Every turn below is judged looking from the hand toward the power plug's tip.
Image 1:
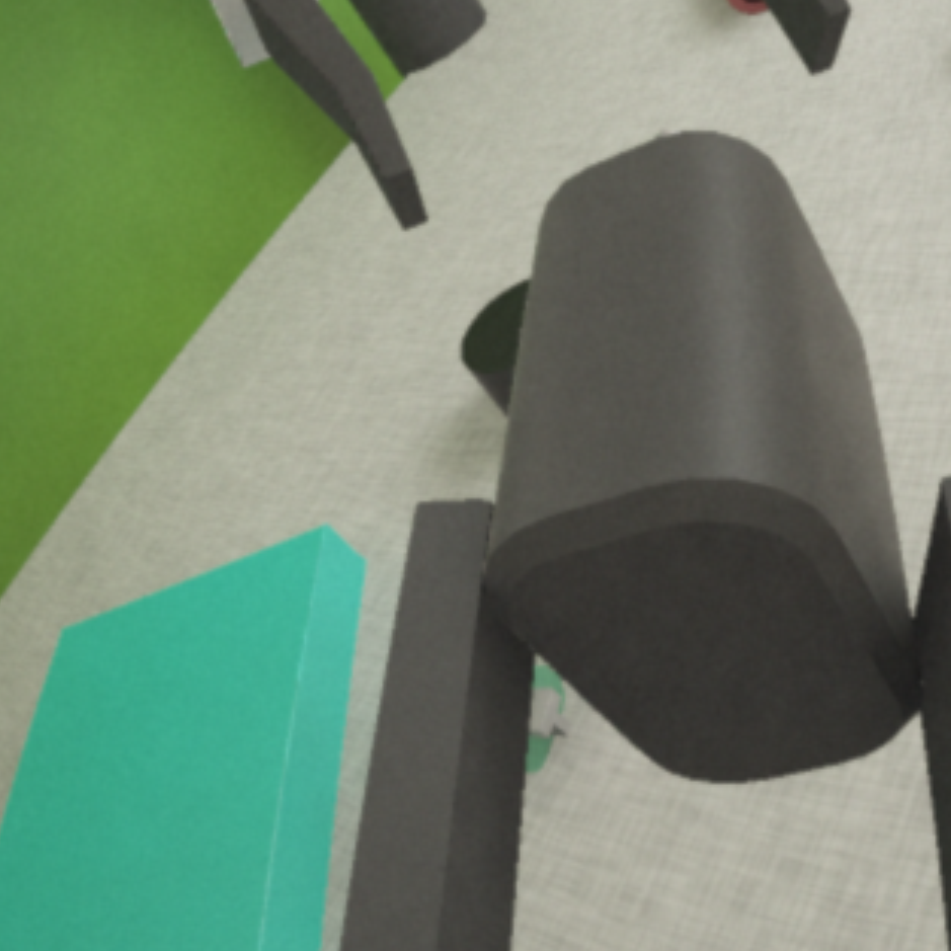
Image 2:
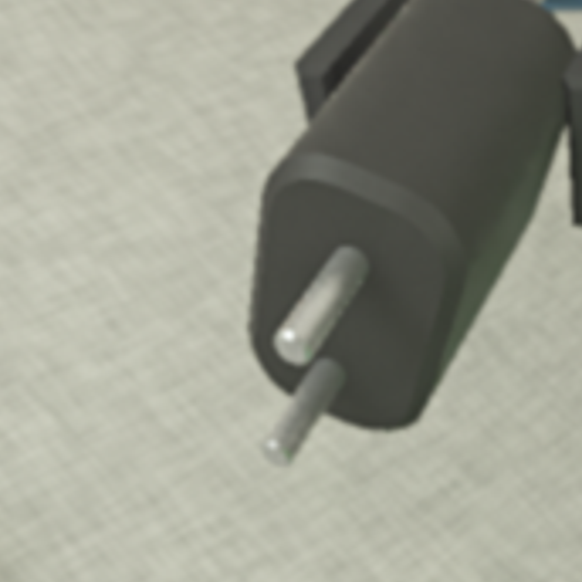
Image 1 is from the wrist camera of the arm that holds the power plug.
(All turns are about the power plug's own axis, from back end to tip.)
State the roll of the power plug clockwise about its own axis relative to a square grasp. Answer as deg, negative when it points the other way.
-22
